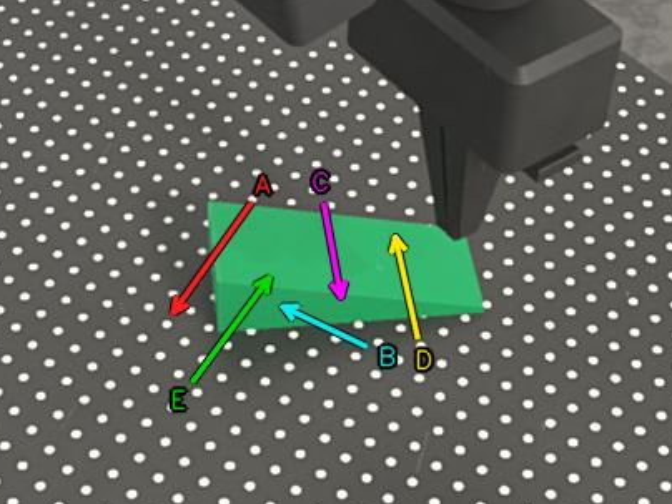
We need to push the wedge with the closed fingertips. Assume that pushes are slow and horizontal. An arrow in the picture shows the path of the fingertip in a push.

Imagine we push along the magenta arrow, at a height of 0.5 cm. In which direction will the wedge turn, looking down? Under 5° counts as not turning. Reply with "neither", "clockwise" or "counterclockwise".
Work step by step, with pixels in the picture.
The push goes from [324, 204] to [340, 297].
In the picture, it goes mostly down.
The center of mass is at [308, 267]. Projected to the push's height, it's at [308, 276].
The push's line passes right of the center of mass.
Pushing down, right of the center of mass, turns it clockwise.
Answer: clockwise
